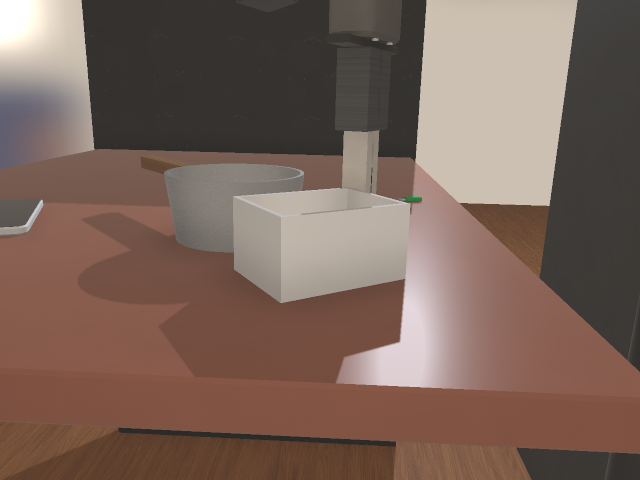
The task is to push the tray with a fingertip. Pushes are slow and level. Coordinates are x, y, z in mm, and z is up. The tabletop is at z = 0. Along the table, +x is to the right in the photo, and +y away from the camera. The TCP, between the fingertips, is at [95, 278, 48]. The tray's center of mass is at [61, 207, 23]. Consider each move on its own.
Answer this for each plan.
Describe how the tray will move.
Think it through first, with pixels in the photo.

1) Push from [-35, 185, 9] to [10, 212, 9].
Center of mass: [319, 244]
Path: [184, 269] to [252, 259]
Looking along the push, its line passes 31 mm left of the center of mass.
Pushing on the left turns it clockwise.
Answer: It slides, and turns clockwise by about 15° (seen from above).

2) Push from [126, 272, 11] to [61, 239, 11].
Center of mass: [319, 244]
Path: [392, 240] to [318, 249]
Looking along the push, its line passes 28 mm right of the center of mass.
Pushing on the right turns it counterclockwise.
Answer: It slides, and turns counterclockwise by about 30° (seen from above).
